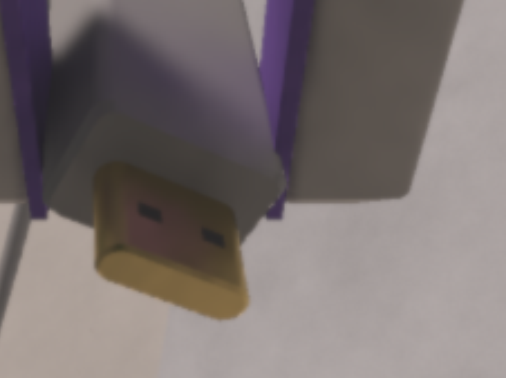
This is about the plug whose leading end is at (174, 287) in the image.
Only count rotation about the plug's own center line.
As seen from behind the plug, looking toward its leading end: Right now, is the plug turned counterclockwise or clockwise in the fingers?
Counterclockwise
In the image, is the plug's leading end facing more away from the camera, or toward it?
Toward
